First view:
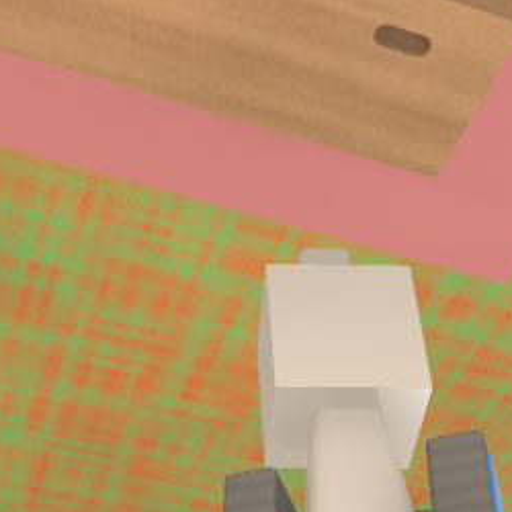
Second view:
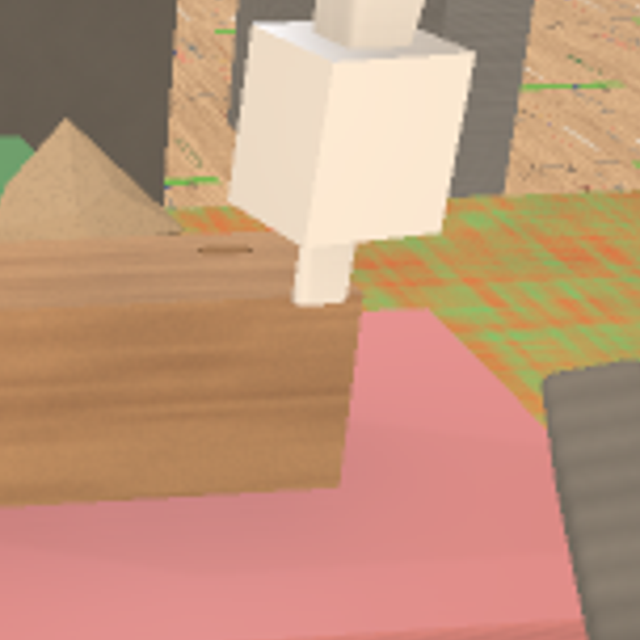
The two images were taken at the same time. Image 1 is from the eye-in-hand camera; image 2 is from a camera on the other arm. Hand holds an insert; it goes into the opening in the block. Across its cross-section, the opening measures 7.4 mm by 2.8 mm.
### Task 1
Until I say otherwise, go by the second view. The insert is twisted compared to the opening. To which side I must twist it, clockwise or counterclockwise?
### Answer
Clockwise
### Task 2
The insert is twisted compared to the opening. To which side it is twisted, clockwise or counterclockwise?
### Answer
Counterclockwise
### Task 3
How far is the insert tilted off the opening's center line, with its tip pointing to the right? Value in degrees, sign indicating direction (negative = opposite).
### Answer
-2.7
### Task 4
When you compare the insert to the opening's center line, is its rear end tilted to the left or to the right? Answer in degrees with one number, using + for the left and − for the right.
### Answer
-2.7
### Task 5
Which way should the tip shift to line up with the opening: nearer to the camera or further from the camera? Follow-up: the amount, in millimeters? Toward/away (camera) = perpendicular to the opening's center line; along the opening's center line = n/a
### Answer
Further, 28 mm
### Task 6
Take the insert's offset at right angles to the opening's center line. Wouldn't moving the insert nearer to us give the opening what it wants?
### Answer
No
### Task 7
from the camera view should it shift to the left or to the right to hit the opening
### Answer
to the left
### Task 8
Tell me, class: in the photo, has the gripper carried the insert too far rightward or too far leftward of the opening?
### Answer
It has carried it too far rightward.
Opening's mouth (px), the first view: (402, 40)
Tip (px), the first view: (324, 255)
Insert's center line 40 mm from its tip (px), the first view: (352, 488)
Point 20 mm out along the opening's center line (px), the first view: (418, 140)
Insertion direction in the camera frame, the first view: [0.02, -0.79, 0.62]
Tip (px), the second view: (318, 300)
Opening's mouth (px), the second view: (225, 250)
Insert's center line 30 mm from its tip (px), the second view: (360, 48)
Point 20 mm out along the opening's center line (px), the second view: (238, 103)
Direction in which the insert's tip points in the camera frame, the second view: [-0.06, 0.88, 0.46]
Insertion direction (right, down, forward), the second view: [-0.01, 0.89, 0.46]
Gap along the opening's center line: 5 mm
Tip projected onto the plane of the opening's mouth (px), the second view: (314, 340)
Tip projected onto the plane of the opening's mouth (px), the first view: (322, 231)
